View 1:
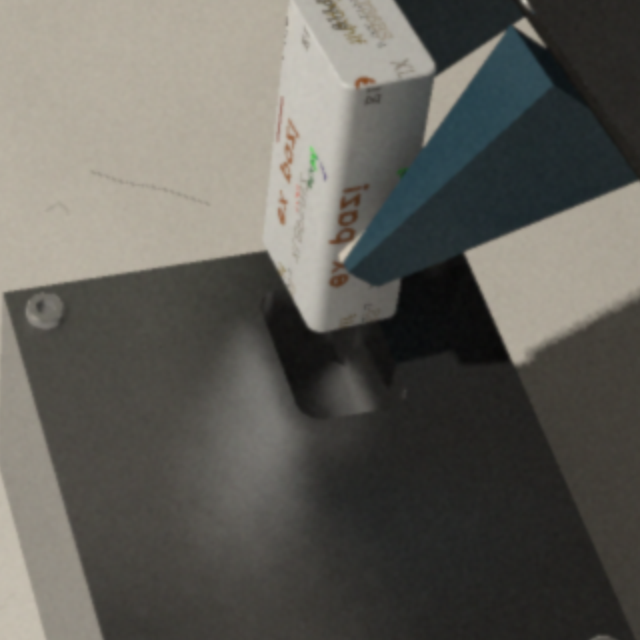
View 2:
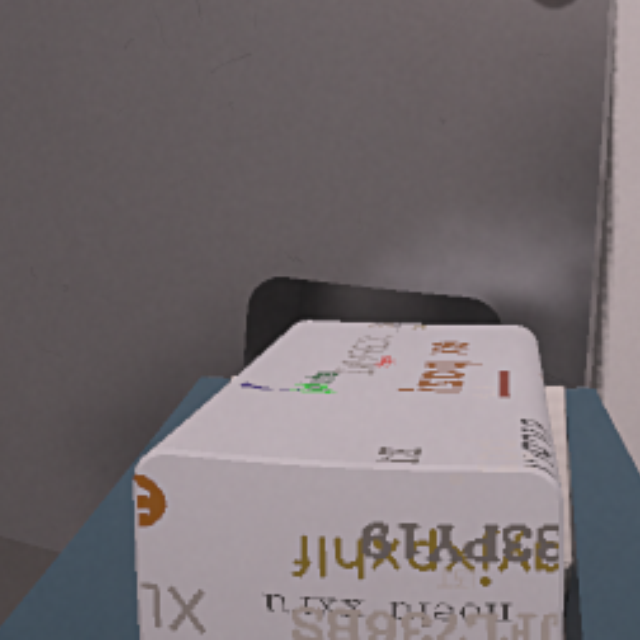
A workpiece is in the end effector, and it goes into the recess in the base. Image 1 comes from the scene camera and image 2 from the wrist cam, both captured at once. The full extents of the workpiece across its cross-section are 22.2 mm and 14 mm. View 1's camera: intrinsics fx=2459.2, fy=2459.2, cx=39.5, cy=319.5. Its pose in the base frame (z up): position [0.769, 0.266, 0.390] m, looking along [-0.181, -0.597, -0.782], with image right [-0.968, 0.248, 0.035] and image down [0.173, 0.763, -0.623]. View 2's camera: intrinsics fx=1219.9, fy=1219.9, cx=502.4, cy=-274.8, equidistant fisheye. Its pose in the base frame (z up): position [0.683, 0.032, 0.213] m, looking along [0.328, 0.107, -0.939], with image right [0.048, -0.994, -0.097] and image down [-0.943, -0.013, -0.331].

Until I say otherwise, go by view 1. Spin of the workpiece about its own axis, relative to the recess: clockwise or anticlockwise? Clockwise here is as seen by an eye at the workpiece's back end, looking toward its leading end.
Anticlockwise
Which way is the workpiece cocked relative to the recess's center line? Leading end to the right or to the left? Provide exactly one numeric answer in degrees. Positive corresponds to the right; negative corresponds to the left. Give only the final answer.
2
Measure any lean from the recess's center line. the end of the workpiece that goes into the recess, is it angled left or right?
right
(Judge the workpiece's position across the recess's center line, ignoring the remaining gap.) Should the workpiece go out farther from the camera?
No
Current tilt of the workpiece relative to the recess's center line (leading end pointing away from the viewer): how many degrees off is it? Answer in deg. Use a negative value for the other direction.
-5
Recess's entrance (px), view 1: (332, 347)
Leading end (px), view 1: (328, 275)
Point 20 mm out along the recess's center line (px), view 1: (349, 264)
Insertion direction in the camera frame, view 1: [-0.03, 0.62, 0.78]
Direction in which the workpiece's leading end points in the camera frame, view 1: [-0.01, 0.69, 0.72]
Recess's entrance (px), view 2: (369, 371)
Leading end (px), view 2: (411, 398)
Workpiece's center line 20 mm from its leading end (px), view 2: (391, 454)
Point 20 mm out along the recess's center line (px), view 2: (319, 414)
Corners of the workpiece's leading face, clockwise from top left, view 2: (287, 318), (537, 324), (537, 472), (287, 465)
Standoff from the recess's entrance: 10 mm
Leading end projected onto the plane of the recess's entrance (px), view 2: (429, 377)
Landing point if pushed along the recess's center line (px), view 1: (319, 318)
